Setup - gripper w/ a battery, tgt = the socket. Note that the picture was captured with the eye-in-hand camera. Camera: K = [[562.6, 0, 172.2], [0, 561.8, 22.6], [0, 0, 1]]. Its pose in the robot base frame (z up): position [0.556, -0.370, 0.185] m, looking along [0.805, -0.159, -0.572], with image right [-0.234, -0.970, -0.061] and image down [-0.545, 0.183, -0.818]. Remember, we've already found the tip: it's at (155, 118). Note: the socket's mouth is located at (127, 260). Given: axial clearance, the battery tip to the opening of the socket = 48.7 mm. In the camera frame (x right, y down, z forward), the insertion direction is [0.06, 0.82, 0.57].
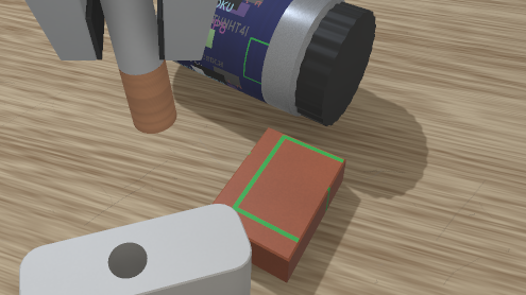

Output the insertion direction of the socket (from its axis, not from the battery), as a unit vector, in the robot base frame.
[0.00, 0.00, -1.00]

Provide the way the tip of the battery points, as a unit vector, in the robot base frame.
[-0.04, -0.09, -1.00]

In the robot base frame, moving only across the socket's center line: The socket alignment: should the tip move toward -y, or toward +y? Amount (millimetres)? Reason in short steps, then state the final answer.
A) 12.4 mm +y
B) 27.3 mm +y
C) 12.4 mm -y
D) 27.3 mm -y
Move to the right ≈ -12.2 mm, along [-0.07, -1.00, 0.00]
Move away from the viewer ≈ -3.5 mm, along [1.00, -0.07, 0.00]
y: -12.2 × -1.0 + -3.5 × -0.07 = 12.4 mm
Final answer: A

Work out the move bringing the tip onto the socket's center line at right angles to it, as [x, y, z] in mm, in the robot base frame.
[-2.6, 12.4, 0.0]

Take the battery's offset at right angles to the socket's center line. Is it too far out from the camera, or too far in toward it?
Too far out from the camera, 3.5 mm.

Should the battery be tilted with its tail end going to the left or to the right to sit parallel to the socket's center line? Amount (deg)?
right, 5°

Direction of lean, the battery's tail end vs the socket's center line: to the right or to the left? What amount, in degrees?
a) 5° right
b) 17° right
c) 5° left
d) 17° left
c

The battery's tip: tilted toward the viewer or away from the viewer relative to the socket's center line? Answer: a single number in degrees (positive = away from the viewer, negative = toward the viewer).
-2

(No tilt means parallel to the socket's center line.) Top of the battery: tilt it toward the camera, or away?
Toward

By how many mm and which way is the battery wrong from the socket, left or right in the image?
12.2 mm right

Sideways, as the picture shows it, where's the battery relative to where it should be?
Too far right
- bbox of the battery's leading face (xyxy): [134, 104, 176, 134]
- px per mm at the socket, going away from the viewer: 3.2
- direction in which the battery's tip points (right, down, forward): [0.16, 0.82, 0.55]
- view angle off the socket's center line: 33°
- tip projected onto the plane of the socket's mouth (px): (168, 241)
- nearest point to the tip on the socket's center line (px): (105, 137)
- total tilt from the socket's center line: 6°
